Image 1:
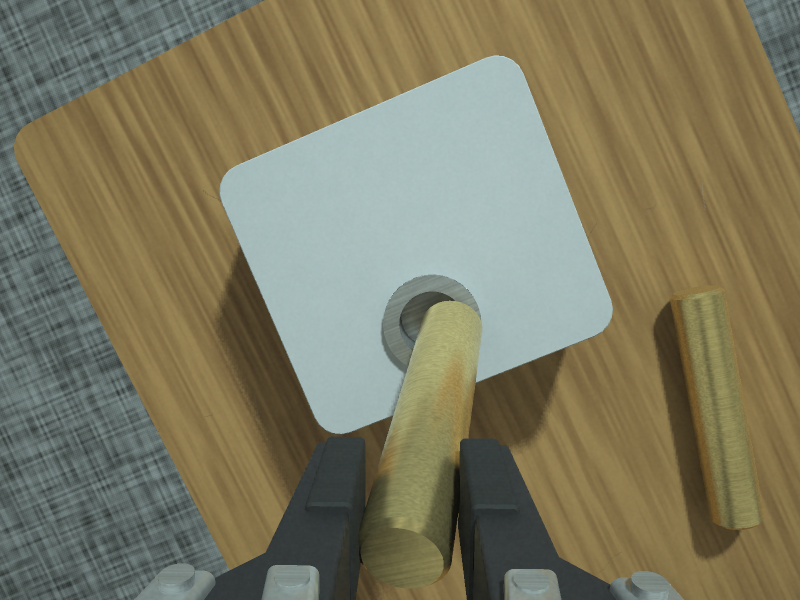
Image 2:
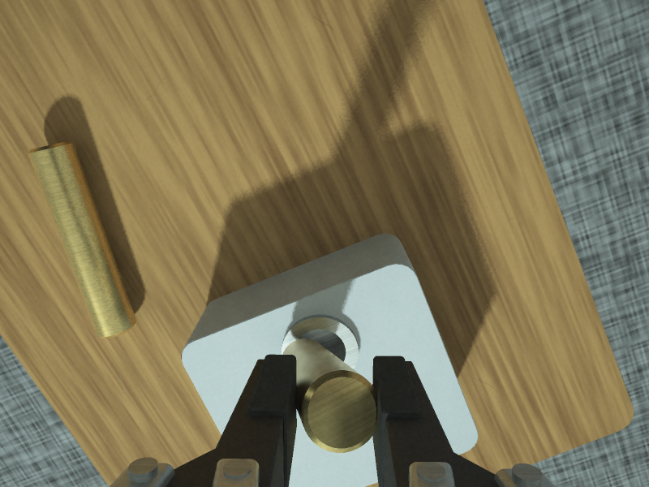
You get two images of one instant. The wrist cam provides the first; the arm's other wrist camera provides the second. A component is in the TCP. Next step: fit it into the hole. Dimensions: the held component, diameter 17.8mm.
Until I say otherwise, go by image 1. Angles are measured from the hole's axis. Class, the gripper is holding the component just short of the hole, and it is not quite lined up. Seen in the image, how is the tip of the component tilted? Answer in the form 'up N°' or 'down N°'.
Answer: up 21°
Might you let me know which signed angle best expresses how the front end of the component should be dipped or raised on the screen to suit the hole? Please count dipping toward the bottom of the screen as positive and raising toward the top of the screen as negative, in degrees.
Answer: +21°
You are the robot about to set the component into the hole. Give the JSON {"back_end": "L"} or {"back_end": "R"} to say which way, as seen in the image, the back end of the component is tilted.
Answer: {"back_end": "L"}
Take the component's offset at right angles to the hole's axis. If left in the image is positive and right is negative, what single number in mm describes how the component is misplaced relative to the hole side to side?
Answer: -5.8 mm
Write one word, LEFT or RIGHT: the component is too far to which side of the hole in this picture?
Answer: RIGHT
